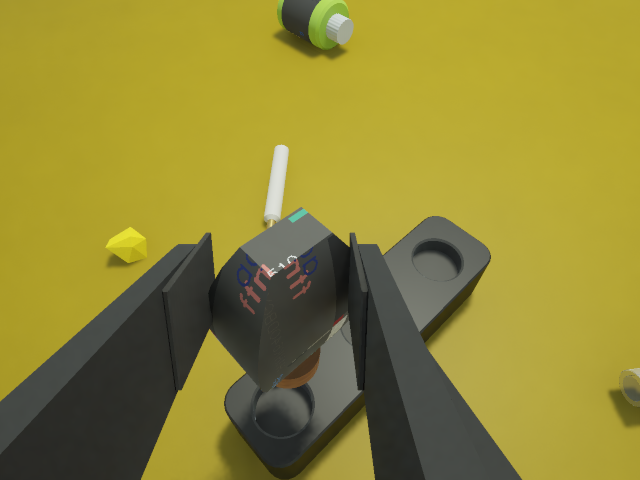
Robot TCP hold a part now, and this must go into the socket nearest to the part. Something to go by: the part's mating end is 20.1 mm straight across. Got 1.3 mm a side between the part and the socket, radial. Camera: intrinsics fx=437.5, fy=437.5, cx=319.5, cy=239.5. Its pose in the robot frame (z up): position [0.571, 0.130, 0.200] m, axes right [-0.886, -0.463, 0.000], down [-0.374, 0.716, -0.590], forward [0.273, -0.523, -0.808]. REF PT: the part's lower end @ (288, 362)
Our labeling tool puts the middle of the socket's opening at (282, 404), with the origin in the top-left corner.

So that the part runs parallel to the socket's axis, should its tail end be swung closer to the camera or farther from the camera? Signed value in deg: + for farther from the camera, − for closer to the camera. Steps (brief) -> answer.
Tip at (288, 362)
50 mm back along its center line: (287, 280)
If it were straight, that would be at (276, 287)
The difference has a component of 4.8 px farther from the camera
At about 3.56 px/mm, that's 4.8 / 3.56 = 1.3 mm
Its tail end leans asin(1.3 / 50) = 1° that way, so its tip points closer to the camera
Answer: -1

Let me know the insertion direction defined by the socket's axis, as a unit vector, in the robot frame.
[0.00, 0.00, -1.00]

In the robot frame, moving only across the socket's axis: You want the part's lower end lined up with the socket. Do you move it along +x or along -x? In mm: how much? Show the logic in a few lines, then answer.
Move right ≈ -4.9 mm, along [-0.75, -0.66, 0.00]
Move farther from the camera ≈ -4.4 mm, along [0.66, -0.75, 0.00]
x: -4.9 × -0.75 + -4.4 × 0.66 = 0.8 mm
Answer: 0.8 mm +x

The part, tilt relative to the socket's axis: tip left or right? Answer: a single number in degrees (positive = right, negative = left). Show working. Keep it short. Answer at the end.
Tip at (288, 362)
50 mm back along its center line: (287, 280)
If it were straight, that would be at (276, 287)
The difference has a component of 12.1 px right
At about 4.14 px/mm, that's 12.1 / 4.14 = 2.9 mm
Its tail end leans asin(2.9 / 50) = 3° that way, so its tip points left
Answer: -3

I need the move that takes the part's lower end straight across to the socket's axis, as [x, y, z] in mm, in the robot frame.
[0.7, 6.6, 0.0]

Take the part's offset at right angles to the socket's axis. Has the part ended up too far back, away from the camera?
Yes

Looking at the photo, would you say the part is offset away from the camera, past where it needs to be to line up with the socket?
Yes

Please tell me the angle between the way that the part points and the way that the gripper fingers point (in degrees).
58

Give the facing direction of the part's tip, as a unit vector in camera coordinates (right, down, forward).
[-0.05, 0.62, 0.78]

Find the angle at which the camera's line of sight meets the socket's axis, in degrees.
16

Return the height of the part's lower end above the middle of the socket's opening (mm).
28.5

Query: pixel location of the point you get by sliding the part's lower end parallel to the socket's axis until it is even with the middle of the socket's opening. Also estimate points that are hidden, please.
(292, 389)

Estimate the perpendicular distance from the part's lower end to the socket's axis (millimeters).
6.6
